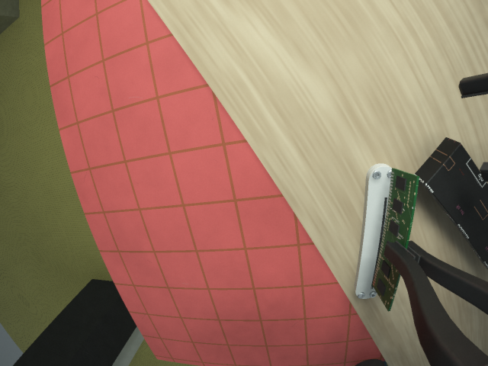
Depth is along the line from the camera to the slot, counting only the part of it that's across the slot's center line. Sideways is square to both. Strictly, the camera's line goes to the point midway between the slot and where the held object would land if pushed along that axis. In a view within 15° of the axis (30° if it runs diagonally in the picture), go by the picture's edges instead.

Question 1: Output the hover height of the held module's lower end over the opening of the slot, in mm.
19.2
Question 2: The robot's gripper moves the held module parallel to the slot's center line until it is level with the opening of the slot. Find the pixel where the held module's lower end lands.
(377, 218)
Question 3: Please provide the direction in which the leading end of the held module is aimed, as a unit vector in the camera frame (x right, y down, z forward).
[0.09, -0.19, 0.98]
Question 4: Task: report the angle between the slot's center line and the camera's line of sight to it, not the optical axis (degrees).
37
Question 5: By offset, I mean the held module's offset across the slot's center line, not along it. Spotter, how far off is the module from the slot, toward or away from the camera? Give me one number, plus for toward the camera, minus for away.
+25.5 mm
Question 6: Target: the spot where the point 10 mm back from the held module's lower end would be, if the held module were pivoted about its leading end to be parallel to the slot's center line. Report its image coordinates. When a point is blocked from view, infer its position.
(388, 238)
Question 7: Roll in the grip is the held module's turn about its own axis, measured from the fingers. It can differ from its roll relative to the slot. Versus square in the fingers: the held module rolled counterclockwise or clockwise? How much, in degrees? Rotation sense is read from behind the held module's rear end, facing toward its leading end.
1 deg clockwise
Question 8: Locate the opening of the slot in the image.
(379, 248)
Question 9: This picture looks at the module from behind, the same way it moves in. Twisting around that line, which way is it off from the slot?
Clockwise.
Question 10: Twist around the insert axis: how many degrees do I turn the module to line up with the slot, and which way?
5°, counterclockwise
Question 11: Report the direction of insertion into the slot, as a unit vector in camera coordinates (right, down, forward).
[0.17, -0.33, 0.93]
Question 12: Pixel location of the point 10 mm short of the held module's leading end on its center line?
(390, 236)
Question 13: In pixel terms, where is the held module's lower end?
(384, 230)
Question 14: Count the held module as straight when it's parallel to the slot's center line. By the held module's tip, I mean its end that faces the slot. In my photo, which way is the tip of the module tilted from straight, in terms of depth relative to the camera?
Away from the camera
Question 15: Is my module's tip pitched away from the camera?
Yes.
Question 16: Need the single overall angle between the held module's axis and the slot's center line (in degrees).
10
